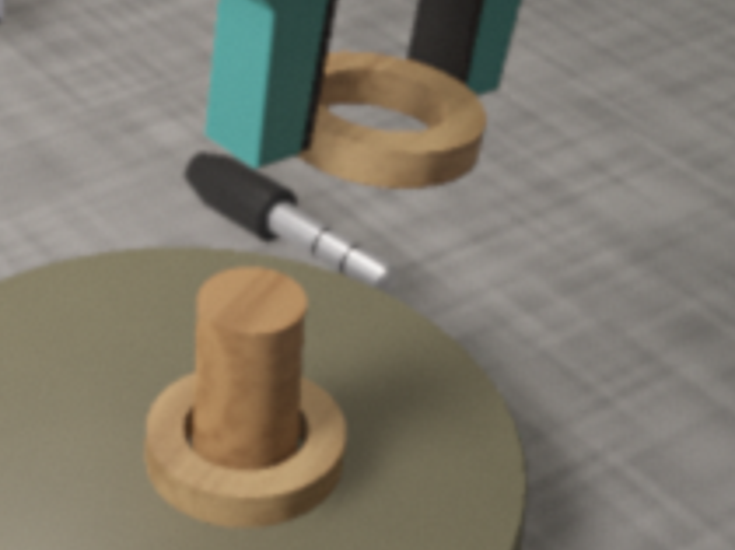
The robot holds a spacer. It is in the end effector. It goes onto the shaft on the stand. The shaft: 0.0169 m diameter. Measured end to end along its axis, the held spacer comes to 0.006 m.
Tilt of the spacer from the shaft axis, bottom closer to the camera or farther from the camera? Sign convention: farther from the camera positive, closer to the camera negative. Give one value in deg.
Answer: -5
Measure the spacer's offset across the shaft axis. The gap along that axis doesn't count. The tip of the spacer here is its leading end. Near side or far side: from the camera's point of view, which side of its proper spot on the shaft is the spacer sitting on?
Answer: Far side
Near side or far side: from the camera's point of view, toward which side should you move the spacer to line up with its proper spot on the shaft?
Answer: Near side
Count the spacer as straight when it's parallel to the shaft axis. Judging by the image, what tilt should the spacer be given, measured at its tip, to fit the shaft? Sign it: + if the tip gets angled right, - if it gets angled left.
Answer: 6°
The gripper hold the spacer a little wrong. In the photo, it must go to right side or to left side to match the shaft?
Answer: Left side
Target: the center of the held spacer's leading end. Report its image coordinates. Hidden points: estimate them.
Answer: x=374, y=136
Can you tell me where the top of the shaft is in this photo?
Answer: x=252, y=299
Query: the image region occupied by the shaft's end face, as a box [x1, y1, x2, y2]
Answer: [198, 267, 305, 333]
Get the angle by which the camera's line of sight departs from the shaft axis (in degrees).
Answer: 54
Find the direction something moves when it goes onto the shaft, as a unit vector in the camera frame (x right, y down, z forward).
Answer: [-0.05, 0.92, 0.39]
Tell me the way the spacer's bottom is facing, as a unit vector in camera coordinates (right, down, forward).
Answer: [-0.17, 0.93, 0.31]
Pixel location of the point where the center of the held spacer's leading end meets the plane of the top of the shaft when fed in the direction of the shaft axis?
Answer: x=363, y=299
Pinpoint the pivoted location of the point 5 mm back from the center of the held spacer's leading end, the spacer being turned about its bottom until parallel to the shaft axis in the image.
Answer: x=376, y=107
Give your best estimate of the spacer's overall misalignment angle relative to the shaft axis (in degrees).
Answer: 8
